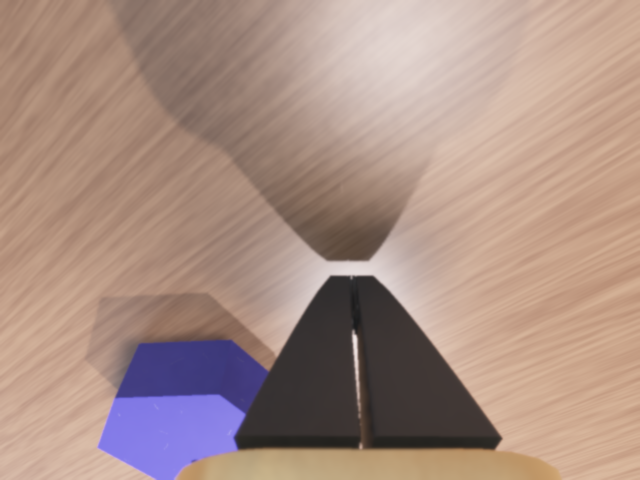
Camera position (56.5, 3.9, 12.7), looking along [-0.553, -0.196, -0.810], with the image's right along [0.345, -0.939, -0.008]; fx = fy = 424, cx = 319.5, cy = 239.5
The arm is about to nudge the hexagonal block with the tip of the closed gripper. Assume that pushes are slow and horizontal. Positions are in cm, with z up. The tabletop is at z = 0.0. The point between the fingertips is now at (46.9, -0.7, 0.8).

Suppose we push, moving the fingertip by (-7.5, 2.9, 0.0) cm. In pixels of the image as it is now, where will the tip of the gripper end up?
(230, 381)

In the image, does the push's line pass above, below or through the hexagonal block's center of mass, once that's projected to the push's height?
Through it

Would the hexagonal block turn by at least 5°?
No

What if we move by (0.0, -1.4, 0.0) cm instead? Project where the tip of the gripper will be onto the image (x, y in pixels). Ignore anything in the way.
(384, 292)

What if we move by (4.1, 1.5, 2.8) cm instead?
(363, 227)

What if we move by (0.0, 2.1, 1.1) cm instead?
(295, 288)

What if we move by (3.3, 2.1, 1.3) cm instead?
(332, 214)
